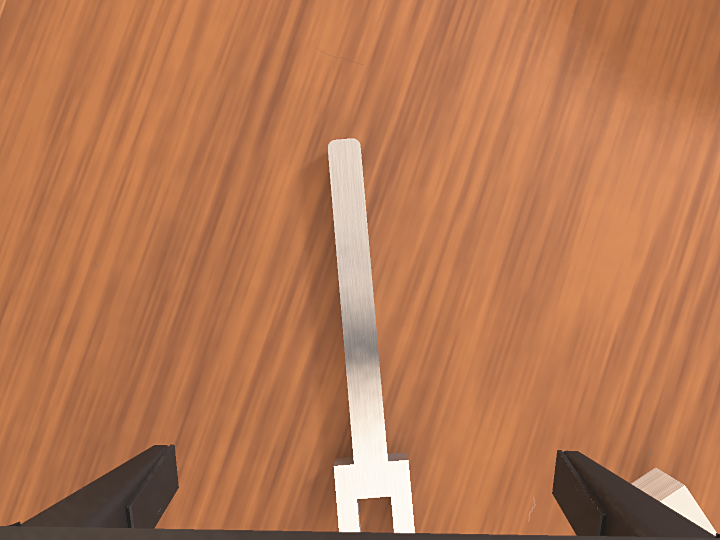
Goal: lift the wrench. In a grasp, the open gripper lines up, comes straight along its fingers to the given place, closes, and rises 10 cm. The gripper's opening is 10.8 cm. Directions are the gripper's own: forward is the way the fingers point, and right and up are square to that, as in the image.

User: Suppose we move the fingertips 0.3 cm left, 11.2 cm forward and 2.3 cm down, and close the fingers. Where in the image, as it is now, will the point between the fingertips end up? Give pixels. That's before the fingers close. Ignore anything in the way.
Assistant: (360, 369)

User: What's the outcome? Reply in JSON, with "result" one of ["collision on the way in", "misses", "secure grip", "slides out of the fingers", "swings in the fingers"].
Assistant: {"result": "secure grip"}
